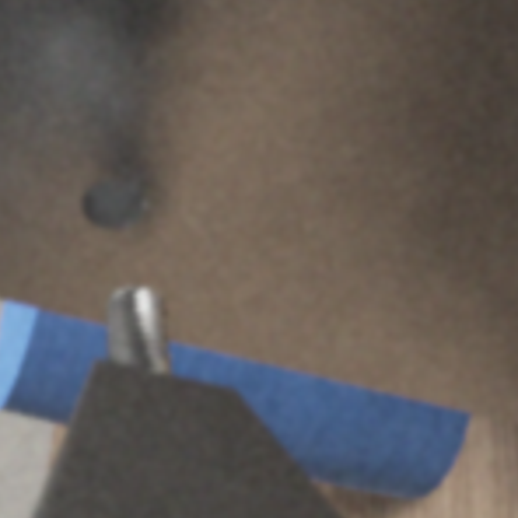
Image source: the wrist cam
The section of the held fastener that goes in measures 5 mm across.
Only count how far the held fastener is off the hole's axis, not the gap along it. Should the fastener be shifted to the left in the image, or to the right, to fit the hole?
It should be shifted to the left.

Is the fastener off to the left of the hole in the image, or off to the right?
It's off to the right.

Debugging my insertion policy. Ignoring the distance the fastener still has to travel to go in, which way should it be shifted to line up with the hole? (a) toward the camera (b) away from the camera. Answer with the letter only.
a
